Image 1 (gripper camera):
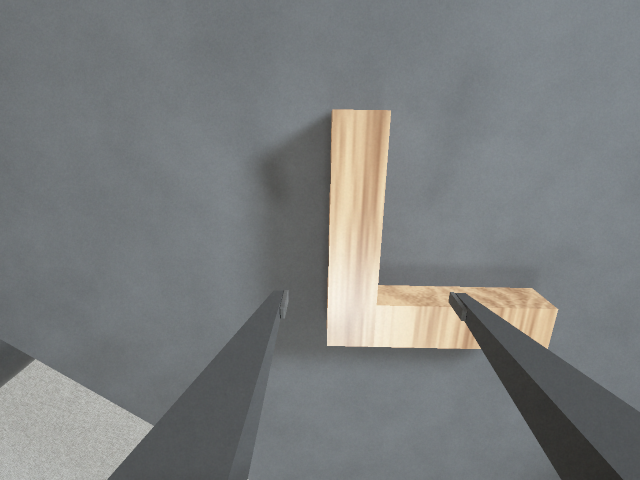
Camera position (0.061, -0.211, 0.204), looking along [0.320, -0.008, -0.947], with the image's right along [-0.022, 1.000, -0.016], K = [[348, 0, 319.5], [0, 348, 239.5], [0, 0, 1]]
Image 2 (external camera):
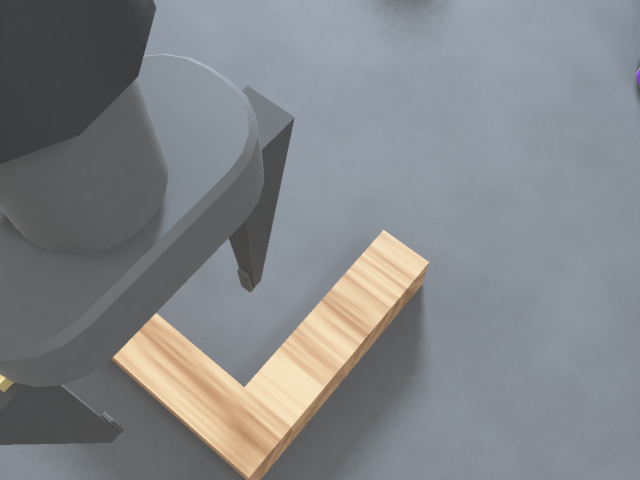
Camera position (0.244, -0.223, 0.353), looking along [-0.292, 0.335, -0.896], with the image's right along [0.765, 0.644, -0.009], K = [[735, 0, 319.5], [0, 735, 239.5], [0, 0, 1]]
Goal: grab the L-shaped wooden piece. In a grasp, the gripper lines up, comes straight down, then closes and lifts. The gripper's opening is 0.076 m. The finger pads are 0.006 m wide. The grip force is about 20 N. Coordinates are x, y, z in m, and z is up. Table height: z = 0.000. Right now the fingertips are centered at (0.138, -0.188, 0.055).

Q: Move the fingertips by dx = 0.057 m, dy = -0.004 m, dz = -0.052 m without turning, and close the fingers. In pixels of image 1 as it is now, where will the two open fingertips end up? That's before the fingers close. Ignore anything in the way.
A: (291, 334) and (404, 336)

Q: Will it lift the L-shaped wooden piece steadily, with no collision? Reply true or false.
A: false
